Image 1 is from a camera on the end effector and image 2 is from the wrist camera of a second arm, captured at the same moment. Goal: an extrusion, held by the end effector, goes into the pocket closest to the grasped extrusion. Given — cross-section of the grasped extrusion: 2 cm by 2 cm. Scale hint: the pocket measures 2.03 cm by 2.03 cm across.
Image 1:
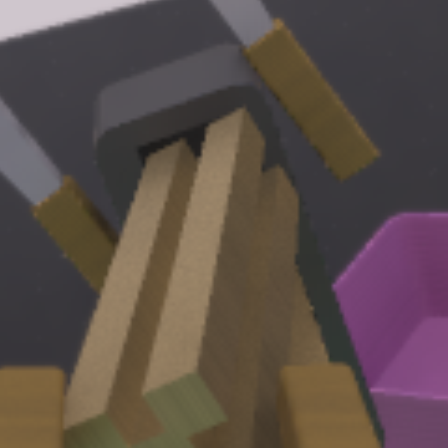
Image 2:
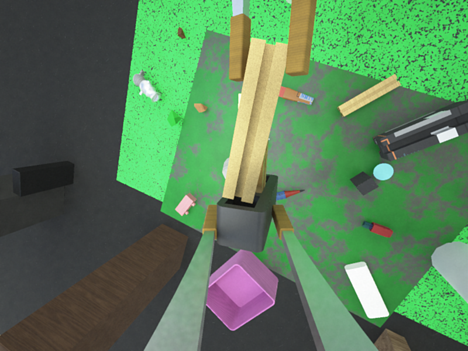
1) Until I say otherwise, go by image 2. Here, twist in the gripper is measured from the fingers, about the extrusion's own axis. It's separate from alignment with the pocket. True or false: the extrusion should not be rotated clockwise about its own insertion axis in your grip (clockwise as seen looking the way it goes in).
False

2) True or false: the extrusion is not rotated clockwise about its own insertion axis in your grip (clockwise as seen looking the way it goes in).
True

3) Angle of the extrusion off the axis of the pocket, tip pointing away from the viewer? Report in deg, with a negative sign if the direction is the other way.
3

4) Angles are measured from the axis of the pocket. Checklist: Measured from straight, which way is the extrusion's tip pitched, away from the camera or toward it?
The tip is pitched 3° away from the camera.

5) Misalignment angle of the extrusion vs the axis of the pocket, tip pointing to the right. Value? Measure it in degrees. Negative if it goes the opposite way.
-9

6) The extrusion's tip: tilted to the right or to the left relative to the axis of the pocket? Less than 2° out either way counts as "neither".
left

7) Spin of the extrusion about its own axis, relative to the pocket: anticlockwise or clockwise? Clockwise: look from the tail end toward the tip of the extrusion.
anticlockwise
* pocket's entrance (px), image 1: [206, 178]
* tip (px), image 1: [223, 177]
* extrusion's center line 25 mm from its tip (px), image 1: [212, 235]
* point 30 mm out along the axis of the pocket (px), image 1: [219, 239]
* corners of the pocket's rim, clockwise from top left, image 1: [136, 147], [241, 110], [276, 207], [173, 243]
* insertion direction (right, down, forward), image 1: [0.00, -0.34, 0.94]
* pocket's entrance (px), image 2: [243, 199]
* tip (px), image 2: [238, 193]
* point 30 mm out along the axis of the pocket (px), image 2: [244, 157]
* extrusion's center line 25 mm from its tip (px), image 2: [245, 159]
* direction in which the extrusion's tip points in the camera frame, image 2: [-0.18, 0.92, 0.34]
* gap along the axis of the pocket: 4.1 mm
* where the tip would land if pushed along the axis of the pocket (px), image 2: [238, 199]
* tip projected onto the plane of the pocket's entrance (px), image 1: [221, 169]
